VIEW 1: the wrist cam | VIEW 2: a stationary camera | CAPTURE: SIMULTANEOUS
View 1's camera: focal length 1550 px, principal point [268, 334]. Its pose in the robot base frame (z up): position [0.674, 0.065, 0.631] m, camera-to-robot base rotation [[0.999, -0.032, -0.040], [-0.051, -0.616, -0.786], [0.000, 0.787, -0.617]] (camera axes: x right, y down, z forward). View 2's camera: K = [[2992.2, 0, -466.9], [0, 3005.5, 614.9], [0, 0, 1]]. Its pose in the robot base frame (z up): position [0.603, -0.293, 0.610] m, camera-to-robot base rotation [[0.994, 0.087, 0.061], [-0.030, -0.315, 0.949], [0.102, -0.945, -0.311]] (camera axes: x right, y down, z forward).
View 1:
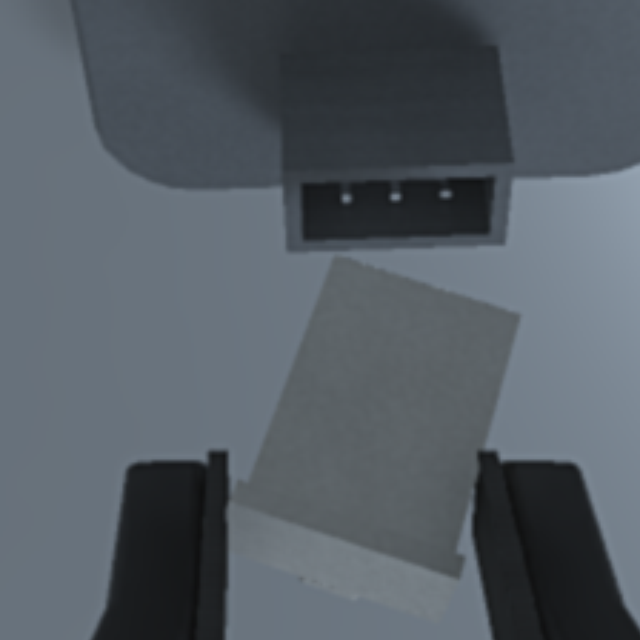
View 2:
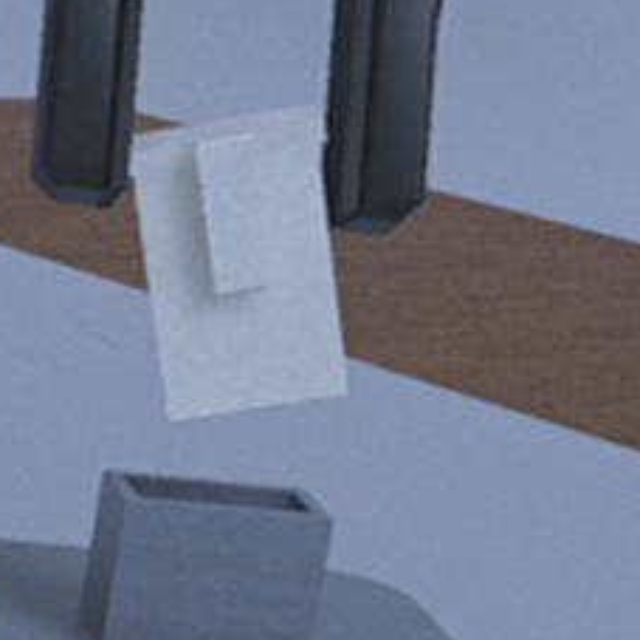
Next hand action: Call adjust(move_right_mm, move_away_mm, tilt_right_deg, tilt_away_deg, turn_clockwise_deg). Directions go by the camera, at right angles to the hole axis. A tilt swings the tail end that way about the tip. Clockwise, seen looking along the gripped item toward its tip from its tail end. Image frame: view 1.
adjust(-1.3, -1.7, 18, 1, -10)

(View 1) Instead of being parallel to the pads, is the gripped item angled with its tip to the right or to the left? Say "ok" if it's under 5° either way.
Right

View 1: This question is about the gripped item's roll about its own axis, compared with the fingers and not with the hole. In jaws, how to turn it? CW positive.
-7°

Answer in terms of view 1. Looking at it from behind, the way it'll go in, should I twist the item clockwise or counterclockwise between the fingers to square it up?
counterclockwise

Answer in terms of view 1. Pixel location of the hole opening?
[396, 209]

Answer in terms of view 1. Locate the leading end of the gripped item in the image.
[420, 306]

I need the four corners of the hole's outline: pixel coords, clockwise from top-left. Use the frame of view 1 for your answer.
[299, 183], [495, 176], [490, 235], [302, 241]

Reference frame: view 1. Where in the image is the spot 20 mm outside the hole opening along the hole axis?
[410, 402]

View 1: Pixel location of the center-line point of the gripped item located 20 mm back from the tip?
[354, 508]

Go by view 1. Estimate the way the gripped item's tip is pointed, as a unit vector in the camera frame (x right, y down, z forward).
[0.30, -0.76, 0.58]

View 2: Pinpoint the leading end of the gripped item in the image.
[255, 400]

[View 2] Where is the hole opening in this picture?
[217, 494]

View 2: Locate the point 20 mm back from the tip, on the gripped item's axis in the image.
[226, 183]

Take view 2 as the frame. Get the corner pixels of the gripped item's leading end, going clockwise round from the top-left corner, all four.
[165, 404], [339, 376], [348, 397], [169, 425]

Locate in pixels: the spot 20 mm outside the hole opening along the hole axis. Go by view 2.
[255, 278]

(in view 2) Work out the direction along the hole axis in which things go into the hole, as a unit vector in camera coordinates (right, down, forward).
[-0.10, 0.94, 0.31]

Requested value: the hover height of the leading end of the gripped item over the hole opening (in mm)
9 mm

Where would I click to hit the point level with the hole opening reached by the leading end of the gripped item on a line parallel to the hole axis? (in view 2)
[237, 500]

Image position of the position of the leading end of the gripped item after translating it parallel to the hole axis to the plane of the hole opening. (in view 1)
[413, 221]

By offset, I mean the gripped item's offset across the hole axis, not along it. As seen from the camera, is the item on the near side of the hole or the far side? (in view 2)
near

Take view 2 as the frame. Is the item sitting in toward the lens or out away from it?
in
